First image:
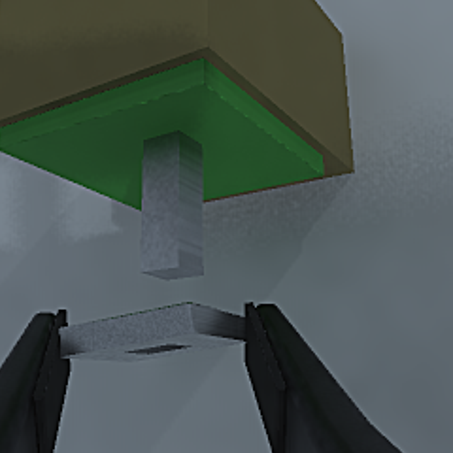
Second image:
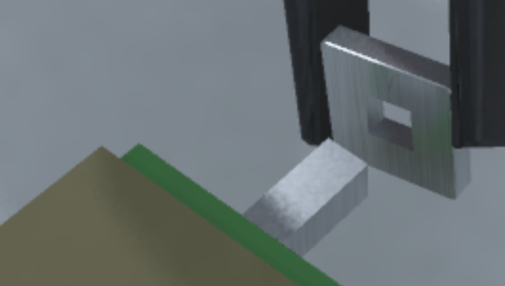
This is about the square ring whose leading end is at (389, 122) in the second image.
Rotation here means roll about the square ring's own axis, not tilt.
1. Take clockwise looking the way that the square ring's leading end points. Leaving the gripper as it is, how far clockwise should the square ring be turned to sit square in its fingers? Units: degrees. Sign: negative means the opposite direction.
27
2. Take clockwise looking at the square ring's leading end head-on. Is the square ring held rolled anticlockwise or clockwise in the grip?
clockwise
